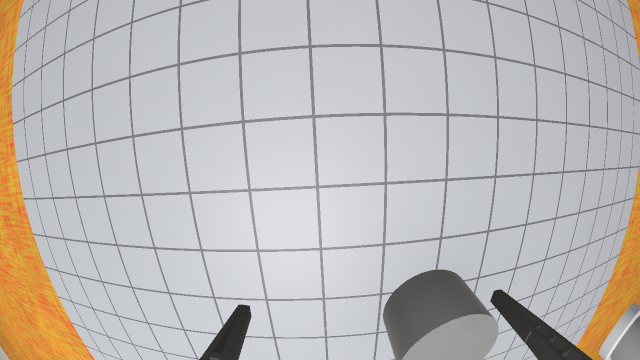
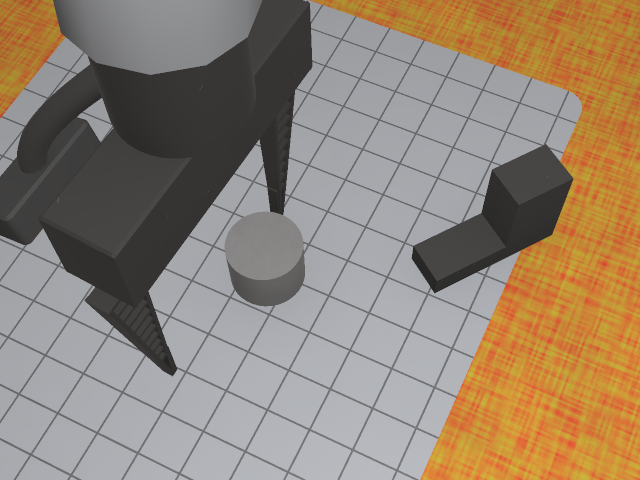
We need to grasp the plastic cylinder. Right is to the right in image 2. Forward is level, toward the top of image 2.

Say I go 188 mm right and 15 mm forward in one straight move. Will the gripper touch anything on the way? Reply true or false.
true
